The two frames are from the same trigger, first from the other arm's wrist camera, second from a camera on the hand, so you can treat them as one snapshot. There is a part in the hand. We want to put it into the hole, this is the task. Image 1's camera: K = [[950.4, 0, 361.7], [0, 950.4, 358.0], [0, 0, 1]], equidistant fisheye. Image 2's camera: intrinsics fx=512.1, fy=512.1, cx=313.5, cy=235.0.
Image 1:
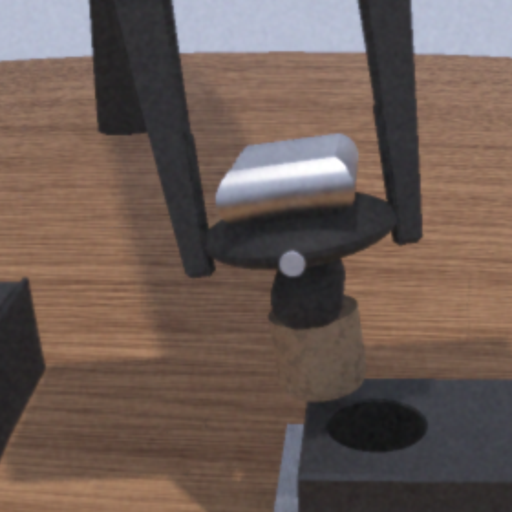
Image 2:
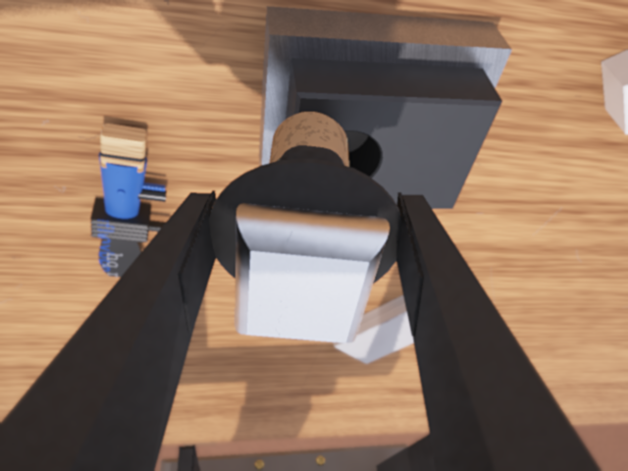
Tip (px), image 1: (324, 383)
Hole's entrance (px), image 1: (376, 424)
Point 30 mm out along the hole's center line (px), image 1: (378, 317)
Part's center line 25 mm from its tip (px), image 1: (310, 295)
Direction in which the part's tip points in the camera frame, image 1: [0.13, 0.91, 0.40]
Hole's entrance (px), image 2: (344, 162)
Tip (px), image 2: (310, 140)
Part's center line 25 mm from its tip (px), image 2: (307, 192)
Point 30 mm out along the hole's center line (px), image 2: (359, 227)
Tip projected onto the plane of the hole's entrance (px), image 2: (308, 131)
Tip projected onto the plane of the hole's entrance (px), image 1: (325, 399)

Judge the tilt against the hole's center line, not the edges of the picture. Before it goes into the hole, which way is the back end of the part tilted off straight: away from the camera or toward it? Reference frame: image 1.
The back end is tilted 4° away from the camera.

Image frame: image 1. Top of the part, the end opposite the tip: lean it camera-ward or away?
Camera-ward

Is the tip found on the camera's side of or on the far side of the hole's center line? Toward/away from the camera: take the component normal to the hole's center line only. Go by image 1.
Far side

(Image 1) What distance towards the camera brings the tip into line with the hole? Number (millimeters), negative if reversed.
+13

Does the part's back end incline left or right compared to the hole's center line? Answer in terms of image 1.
Left

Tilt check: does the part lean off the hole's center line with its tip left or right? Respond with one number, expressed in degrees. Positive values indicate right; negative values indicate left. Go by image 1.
+8

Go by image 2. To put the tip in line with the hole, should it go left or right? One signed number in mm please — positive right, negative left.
+10
